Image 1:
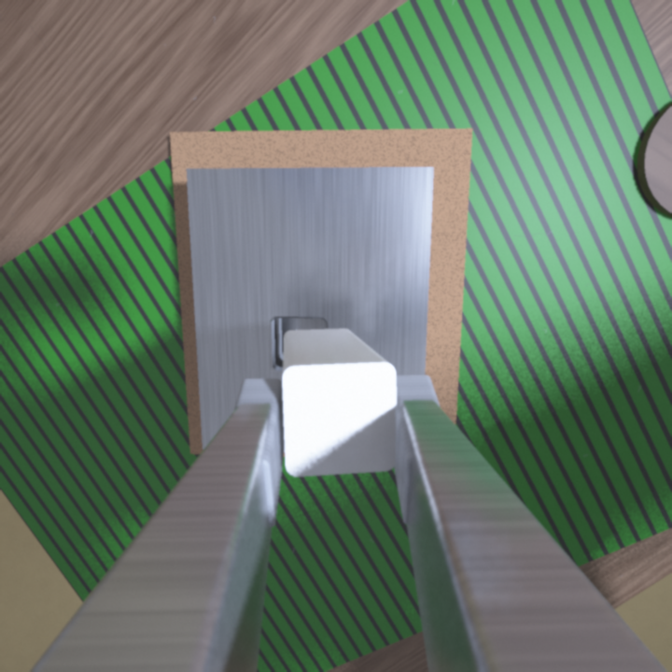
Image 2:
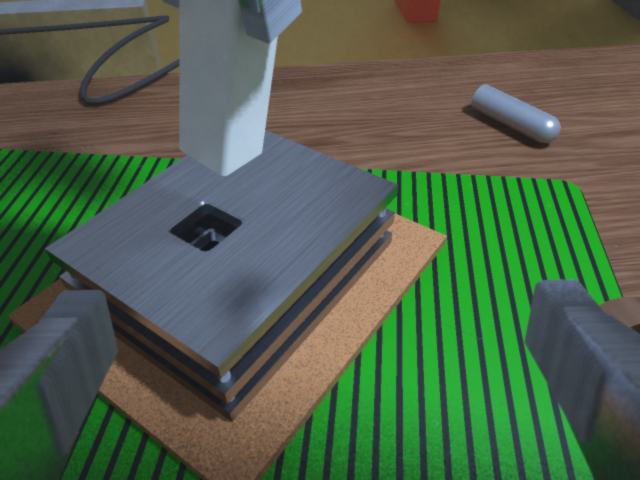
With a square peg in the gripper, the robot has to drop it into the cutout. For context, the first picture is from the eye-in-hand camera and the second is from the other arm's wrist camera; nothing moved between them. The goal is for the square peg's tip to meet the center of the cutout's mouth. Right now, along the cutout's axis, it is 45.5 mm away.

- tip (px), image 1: (318, 363)
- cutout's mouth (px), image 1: (298, 345)
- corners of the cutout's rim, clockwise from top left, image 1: (270, 318), (325, 319), (325, 372), (272, 371)
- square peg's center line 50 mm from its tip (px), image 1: (331, 395)
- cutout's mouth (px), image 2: (205, 224)
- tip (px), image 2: (221, 149)
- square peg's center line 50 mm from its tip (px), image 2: (229, 30)
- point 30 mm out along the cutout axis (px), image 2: (195, 173)
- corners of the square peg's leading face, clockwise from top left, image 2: (176, 147), (219, 124), (264, 151), (224, 177)
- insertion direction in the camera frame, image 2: [0.01, 0.72, 0.70]
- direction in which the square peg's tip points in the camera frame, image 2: [-0.18, 0.69, 0.70]
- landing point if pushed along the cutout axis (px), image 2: (234, 231)
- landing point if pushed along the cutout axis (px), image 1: (329, 337)

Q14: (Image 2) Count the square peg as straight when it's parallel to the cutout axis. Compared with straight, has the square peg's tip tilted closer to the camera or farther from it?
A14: Farther from the camera.

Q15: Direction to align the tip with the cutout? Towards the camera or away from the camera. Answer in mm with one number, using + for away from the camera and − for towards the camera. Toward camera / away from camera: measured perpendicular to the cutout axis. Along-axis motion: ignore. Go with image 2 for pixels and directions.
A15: 8.2

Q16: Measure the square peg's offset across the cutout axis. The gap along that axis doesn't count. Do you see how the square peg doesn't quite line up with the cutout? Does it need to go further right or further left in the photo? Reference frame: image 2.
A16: It needs to go further left.

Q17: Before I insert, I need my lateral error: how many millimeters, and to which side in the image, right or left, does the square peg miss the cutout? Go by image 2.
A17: 12.5 mm, right

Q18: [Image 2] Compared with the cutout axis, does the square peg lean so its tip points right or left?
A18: left

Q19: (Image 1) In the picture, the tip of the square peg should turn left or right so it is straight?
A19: right

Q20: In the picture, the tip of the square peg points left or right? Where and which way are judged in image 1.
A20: left
